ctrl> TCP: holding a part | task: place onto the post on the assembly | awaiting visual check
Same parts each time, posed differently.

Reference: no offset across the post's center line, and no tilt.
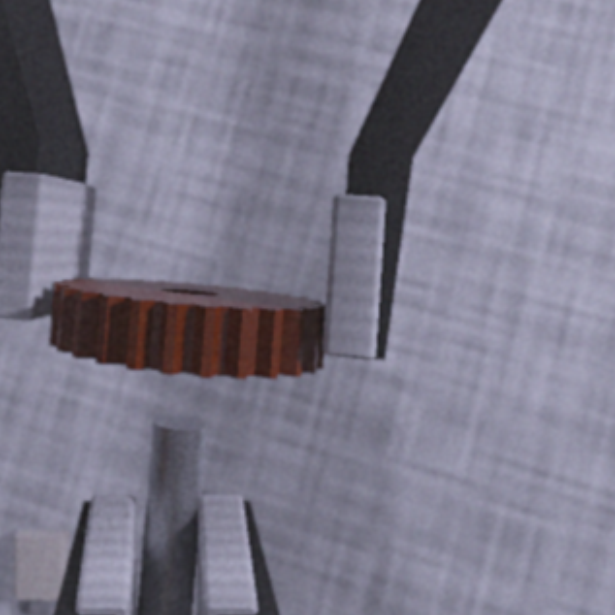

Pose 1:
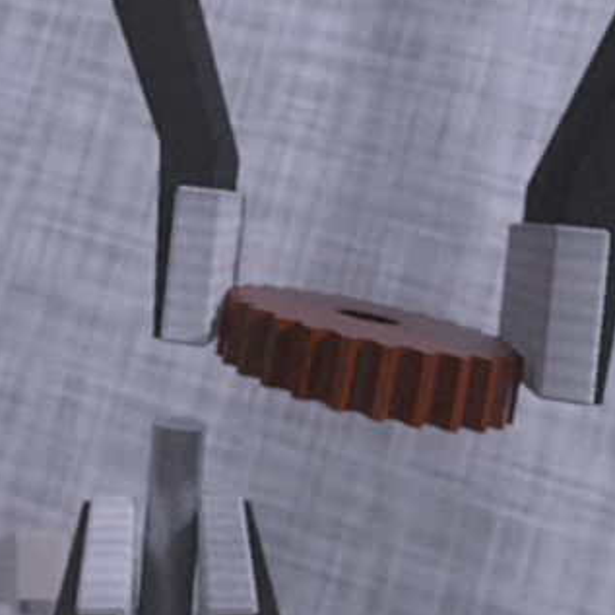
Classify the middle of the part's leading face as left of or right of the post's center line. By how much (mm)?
right, 26 mm

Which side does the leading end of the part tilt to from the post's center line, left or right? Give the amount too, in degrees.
left, 6°

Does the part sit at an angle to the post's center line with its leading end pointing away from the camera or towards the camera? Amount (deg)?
away, 3°

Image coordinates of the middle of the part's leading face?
[357, 378]

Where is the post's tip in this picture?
[179, 422]

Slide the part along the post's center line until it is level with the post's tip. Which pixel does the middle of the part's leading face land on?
[352, 449]

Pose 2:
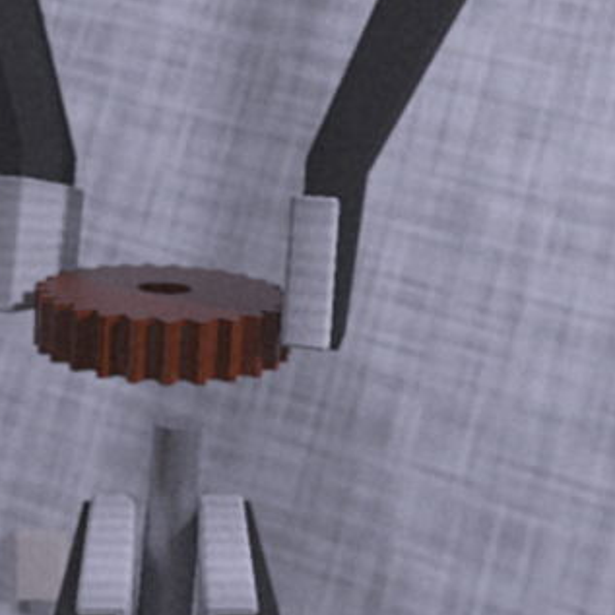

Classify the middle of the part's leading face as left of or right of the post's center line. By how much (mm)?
left, 4 mm

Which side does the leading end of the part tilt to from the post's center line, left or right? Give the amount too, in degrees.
right, 2°

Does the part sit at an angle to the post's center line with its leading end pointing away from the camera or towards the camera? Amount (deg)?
away, 8°

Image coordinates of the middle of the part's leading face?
[162, 341]

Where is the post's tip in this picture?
[179, 422]

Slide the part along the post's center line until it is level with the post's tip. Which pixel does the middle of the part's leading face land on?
[156, 408]

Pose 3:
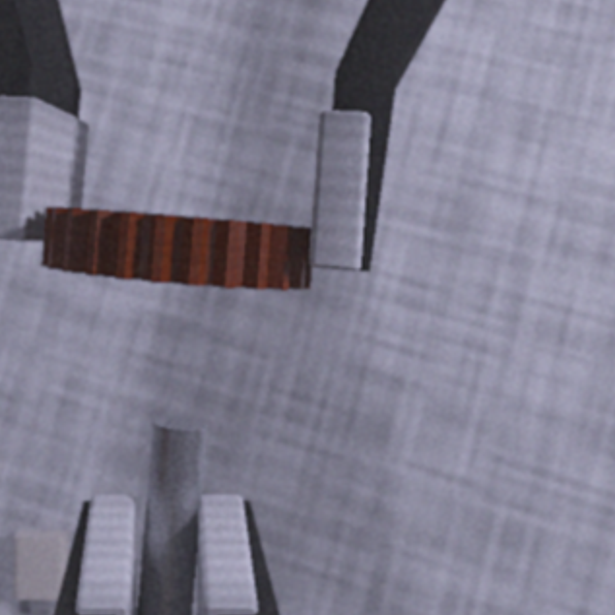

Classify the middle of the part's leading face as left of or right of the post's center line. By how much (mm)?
left, 2 mm

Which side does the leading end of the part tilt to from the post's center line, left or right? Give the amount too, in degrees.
0°

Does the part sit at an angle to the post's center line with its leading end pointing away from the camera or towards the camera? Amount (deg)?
0°

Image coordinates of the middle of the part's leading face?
[175, 275]

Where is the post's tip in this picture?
[179, 422]

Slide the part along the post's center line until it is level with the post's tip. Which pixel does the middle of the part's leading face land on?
[164, 419]

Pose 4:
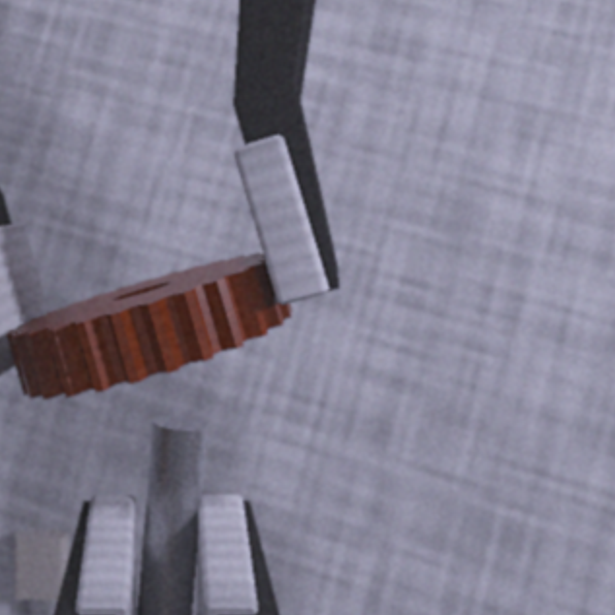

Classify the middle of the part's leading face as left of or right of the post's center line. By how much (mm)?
left, 4 mm

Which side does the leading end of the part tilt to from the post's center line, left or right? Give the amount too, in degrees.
right, 21°

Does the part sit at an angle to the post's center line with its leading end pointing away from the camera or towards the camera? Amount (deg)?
away, 1°

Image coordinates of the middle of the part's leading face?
[158, 348]

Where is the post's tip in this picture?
[179, 422]

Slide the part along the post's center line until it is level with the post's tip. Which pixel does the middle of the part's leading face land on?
[152, 423]

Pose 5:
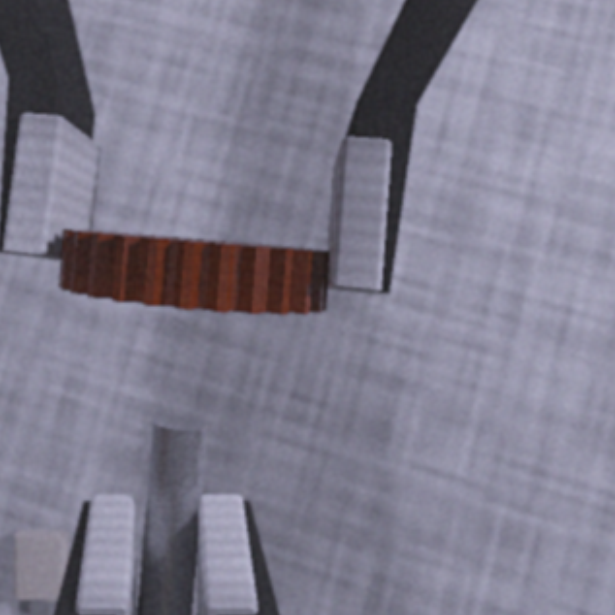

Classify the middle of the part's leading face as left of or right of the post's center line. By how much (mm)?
0 mm

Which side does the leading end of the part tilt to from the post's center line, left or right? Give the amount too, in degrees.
0°

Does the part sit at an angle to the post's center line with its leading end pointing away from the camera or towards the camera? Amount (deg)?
0°

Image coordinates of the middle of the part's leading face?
[191, 296]

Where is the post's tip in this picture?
[179, 422]

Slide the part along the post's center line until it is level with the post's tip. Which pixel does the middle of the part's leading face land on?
[182, 418]

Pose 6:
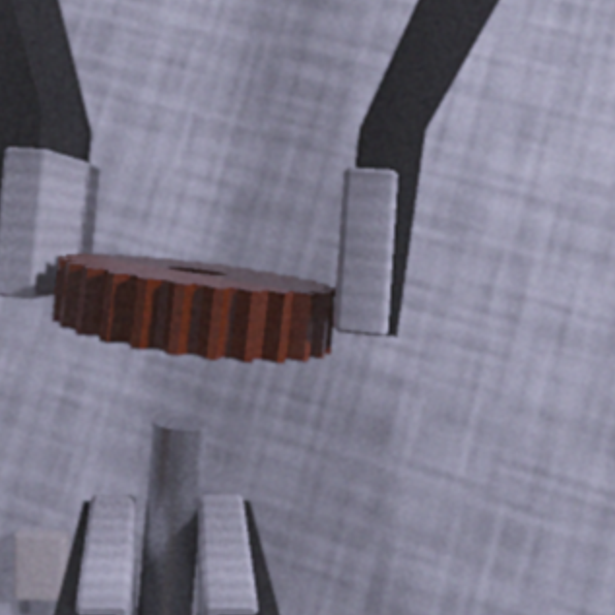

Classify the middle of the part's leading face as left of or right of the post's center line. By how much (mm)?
right, 1 mm

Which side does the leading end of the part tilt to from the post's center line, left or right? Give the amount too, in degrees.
left, 2°

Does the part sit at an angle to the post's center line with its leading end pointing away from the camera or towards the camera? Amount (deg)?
away, 2°

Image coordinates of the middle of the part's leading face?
[190, 330]

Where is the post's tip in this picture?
[179, 422]

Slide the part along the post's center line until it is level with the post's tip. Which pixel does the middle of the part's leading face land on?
[182, 427]

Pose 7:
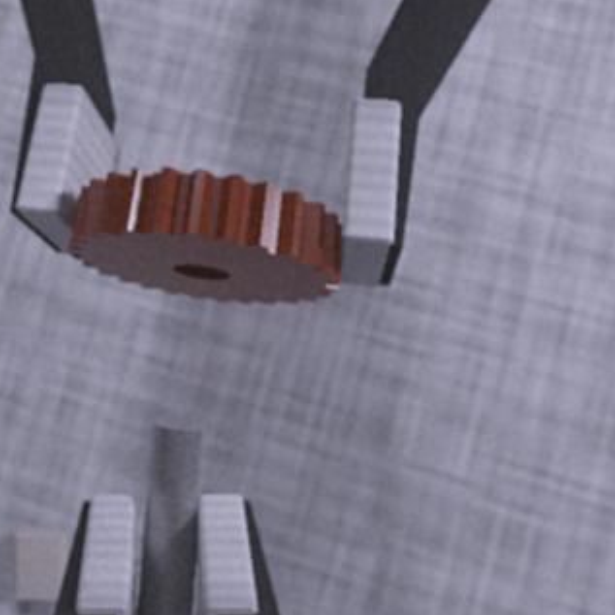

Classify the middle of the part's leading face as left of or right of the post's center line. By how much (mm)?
right, 2 mm

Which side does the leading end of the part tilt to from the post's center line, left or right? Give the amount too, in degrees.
left, 3°

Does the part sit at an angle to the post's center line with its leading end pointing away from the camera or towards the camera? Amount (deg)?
towards, 16°

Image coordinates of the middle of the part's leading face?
[201, 272]

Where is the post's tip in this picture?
[179, 422]

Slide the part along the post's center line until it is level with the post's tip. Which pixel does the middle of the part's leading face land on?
[189, 423]
